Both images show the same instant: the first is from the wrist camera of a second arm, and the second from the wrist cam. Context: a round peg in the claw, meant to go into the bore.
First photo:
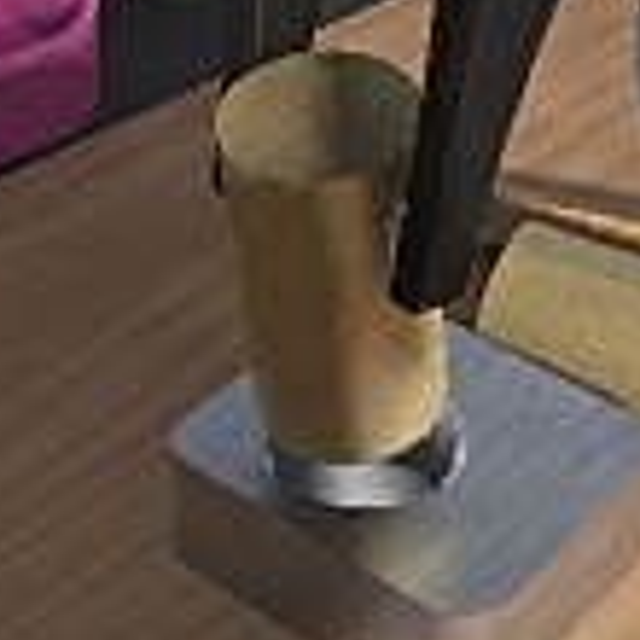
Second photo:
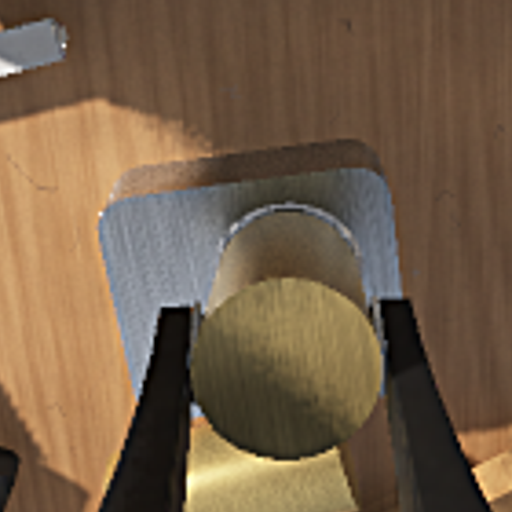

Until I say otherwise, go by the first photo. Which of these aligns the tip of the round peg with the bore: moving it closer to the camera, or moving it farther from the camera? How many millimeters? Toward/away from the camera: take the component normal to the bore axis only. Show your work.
The first photo: tip at [351, 390], bore at [363, 434]
The second photo: tip at [288, 282], bore at [288, 275]
Let g be the gap along the axis, d the offset away from the first photo's camera, and s the offset to the right in the first photo
s ≈ -2.2 mm
In the first photo it looks 6.4 mm out along the axis: 0.77 g + 0.63 d = 6.4
In the second photo it looks -0.1 mm across the axis (right is positive): 0.69 d - 0.73 s = -0.1
Solving: g = 10.3 mm, d = -2.5 mm
=> farther, 2.5 mm
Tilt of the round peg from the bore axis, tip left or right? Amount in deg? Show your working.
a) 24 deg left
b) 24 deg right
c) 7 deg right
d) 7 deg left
Tip at [351, 390]
50 mm back along its center line: [322, 143]
If it were straight, that would be at [364, 114]
The difference has a component of 40.1 px left
At about 6.86 px/mm, that's 40.1 / 6.86 = 5.8 mm
Its back end leans asin(5.8 / 50) = 7° that way, so its tip points right
=> c
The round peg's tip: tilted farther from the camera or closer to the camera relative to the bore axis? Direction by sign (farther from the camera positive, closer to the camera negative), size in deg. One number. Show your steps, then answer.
Tip at [351, 390]
50 mm back along its center line: [322, 143]
If it were straight, that would be at [364, 114]
The difference has a component of 25.5 px closer to the camera
At about 3.58 px/mm, that's 25.5 / 3.58 = 7.1 mm
Its back end leans asin(7.1 / 50) = 8° that way, so its tip points farther from the camera
=> 8
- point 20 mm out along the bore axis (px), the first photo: [368, 330]
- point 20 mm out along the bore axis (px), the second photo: [289, 316]
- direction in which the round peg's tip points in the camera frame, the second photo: [-0.07, -0.19, 0.98]
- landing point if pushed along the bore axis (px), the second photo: [287, 262]
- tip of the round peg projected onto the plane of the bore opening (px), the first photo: [349, 443]
